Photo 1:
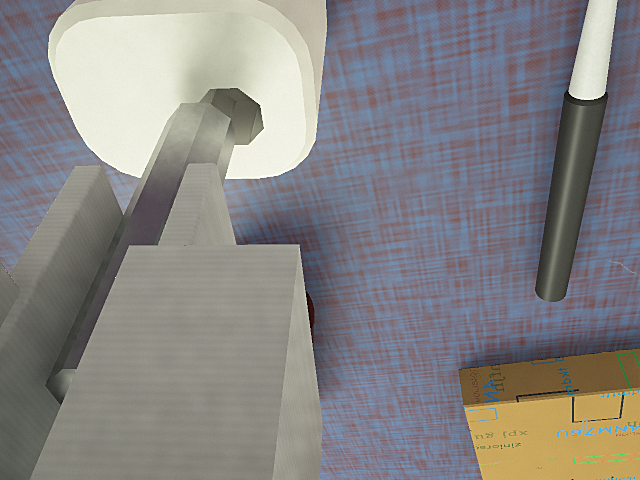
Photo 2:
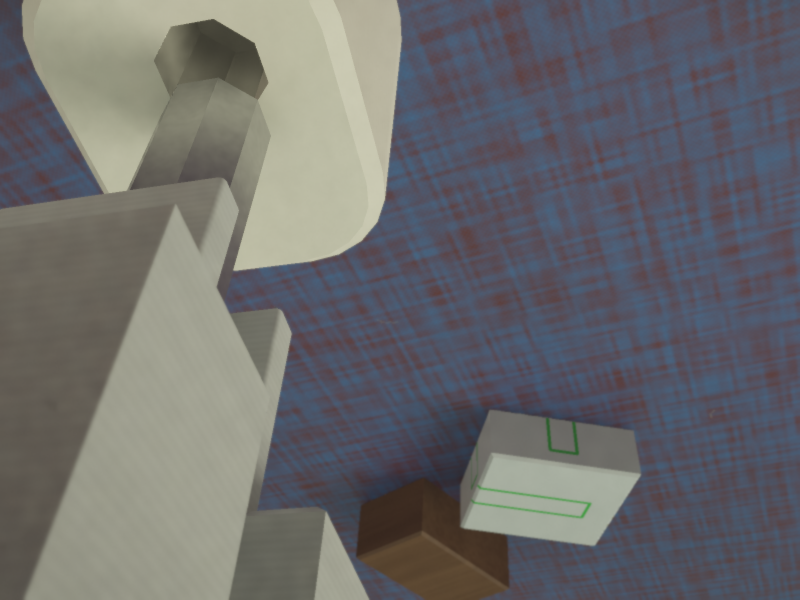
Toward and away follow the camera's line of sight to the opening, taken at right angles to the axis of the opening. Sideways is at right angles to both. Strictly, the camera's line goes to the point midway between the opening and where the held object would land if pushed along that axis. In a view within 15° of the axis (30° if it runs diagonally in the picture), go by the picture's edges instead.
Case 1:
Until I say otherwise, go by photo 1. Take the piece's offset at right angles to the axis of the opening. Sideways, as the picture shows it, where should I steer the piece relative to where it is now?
Further right
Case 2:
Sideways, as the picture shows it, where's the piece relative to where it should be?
Too far left
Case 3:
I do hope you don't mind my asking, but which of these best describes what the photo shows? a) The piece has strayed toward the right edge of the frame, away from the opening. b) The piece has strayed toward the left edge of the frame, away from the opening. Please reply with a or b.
b
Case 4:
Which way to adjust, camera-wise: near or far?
Near.
